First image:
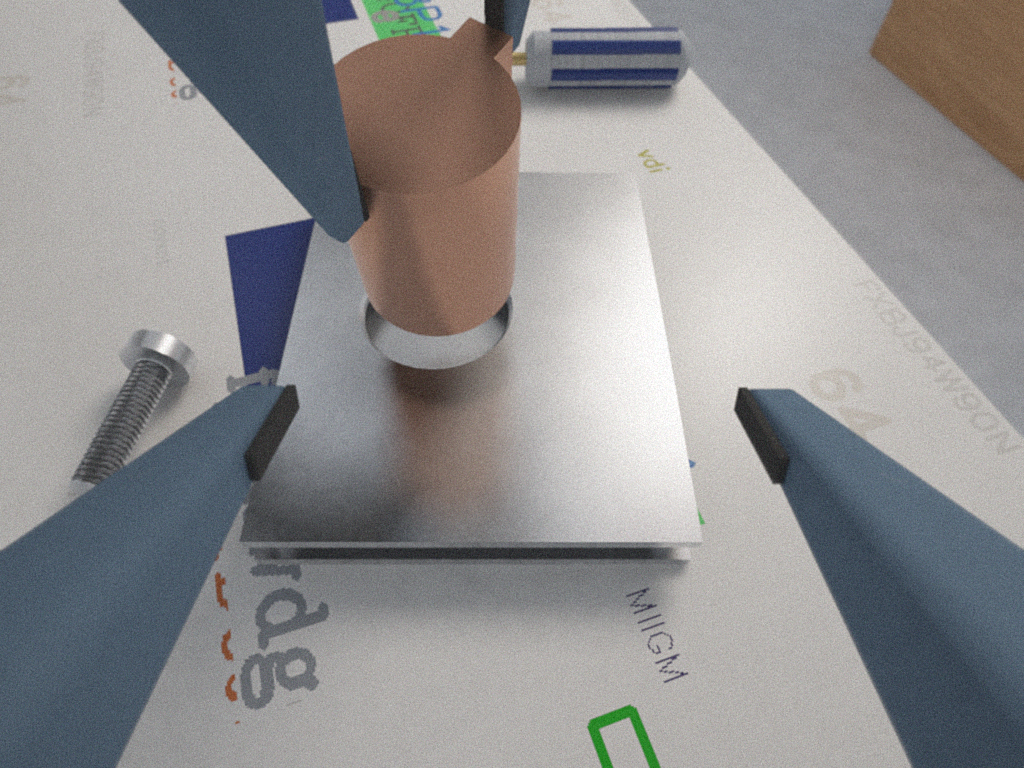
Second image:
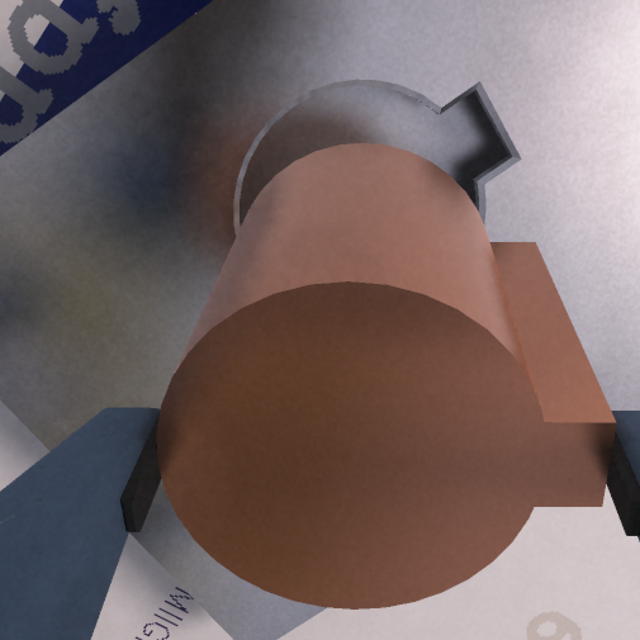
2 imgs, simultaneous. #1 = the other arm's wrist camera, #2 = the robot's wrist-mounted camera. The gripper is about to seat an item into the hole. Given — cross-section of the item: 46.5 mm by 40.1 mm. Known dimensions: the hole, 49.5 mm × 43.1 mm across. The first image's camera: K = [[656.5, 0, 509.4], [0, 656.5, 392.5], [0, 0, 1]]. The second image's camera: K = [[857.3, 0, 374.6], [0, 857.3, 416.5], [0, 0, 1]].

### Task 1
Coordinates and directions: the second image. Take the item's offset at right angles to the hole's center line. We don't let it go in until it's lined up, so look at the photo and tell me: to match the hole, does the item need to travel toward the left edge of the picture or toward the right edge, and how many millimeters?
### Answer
Toward the right edge, 2.9 mm
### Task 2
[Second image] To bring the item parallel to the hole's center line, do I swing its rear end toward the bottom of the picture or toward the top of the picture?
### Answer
up
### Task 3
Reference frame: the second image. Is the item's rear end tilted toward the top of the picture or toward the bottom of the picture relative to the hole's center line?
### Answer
down
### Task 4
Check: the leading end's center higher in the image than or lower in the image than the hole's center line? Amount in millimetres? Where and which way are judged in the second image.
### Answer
lower, 4.7 mm
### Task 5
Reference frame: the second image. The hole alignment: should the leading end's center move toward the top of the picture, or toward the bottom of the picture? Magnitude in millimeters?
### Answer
up, 4.7 mm
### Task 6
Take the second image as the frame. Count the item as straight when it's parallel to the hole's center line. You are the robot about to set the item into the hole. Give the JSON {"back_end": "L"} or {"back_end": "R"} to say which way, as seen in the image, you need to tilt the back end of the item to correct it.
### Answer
{"back_end": "R"}
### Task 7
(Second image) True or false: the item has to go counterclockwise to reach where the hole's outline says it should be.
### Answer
True.
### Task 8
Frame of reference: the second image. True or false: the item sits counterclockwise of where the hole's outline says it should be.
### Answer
False.
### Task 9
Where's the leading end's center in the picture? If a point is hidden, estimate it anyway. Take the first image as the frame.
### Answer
[439, 269]
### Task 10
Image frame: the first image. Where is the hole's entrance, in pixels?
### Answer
[436, 307]
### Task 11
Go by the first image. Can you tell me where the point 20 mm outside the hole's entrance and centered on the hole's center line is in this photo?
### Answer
[431, 257]
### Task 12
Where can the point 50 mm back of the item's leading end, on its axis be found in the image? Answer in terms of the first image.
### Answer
[417, 124]
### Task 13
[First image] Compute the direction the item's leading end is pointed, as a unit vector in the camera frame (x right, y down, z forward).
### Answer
[-0.02, 0.39, 0.92]
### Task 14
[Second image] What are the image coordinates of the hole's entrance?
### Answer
[362, 216]
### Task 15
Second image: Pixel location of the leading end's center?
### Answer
[363, 273]
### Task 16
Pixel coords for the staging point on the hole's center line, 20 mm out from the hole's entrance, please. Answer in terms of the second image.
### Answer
[381, 242]
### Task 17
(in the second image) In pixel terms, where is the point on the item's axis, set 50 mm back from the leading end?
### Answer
[353, 444]
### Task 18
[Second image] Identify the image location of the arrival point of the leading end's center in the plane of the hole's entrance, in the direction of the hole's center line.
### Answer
[346, 243]
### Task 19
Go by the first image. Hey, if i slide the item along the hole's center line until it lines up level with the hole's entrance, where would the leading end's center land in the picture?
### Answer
[443, 320]
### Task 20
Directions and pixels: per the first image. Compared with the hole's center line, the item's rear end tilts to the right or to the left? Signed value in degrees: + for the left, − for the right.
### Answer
2
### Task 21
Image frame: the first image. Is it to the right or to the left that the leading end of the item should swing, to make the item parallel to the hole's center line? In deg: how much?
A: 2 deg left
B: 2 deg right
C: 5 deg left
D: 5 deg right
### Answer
A
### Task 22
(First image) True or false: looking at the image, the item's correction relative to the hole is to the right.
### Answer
False
